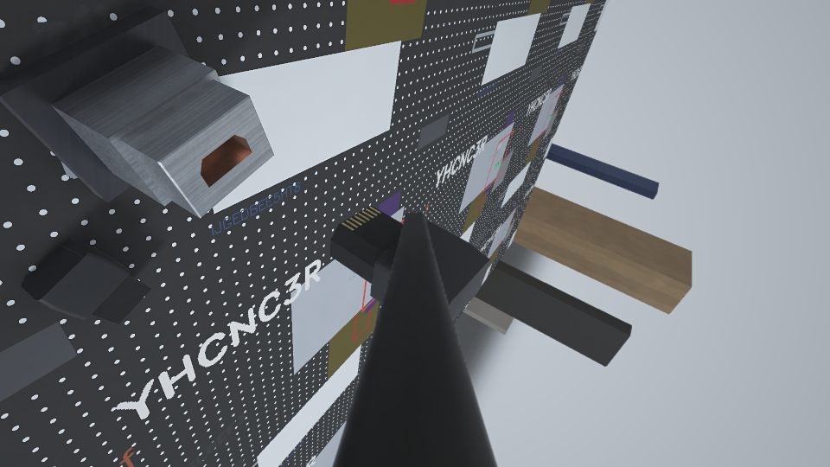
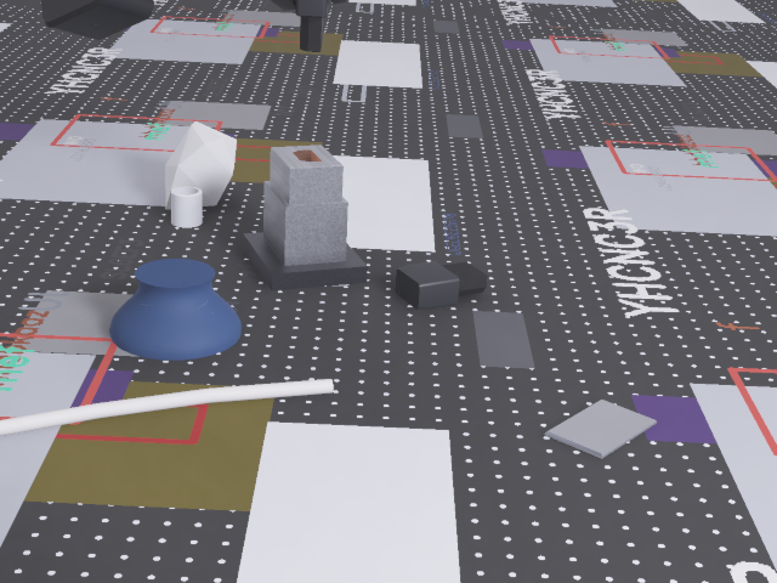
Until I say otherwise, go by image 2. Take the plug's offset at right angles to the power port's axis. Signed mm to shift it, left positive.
1 mm
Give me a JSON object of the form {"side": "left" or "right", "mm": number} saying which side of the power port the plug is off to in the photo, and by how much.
{"side": "right", "mm": 1}
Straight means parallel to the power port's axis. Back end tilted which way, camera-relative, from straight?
Toward the camera.
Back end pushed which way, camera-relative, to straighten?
Away from the camera.
